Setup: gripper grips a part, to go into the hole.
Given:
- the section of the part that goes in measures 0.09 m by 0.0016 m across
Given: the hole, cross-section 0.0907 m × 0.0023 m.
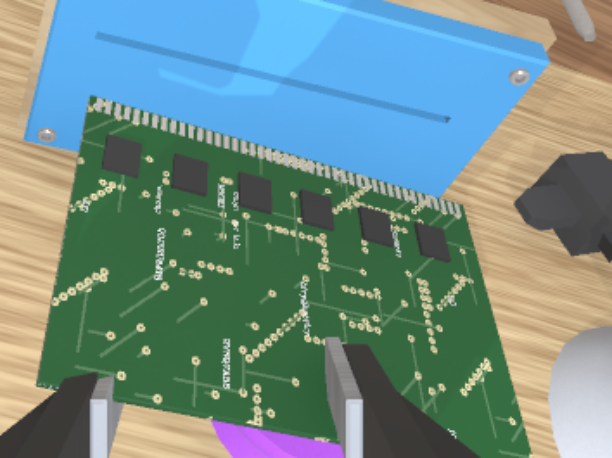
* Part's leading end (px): (287, 155)
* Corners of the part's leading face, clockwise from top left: (101, 97), (454, 201), (450, 205), (98, 102)
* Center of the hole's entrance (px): (281, 79)
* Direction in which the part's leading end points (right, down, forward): [0.00, -0.66, 0.75]
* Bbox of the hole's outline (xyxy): [101, 33, 445, 122]

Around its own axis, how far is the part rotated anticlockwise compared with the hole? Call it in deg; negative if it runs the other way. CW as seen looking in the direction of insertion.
-5

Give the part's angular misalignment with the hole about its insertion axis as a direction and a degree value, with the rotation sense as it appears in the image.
clockwise 5 deg
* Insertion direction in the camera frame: [0.00, -0.66, 0.75]
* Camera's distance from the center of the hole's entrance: 19.1 cm

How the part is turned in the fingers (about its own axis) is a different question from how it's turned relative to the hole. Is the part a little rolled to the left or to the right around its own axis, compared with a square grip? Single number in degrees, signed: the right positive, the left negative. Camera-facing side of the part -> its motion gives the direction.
24
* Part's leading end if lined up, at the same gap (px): (286, 155)
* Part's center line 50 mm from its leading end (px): (305, 379)
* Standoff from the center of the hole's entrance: 24 mm
